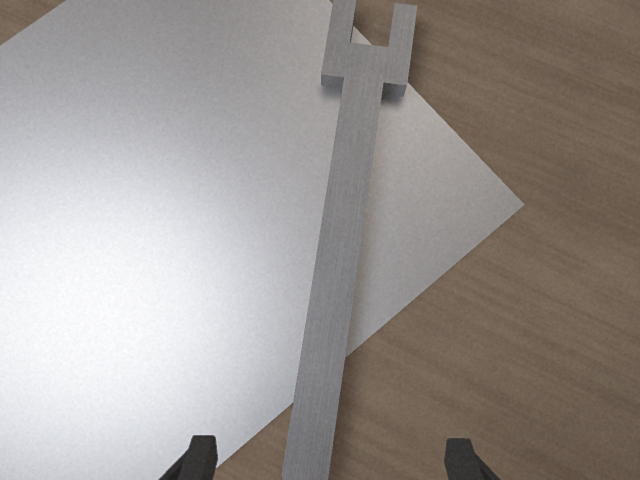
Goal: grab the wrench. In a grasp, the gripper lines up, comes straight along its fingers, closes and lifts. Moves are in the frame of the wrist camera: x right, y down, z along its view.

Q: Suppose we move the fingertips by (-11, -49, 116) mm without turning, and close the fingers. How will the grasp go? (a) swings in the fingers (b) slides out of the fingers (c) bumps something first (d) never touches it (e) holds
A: a

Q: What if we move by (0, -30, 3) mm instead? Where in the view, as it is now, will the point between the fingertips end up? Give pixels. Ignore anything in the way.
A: (330, 338)
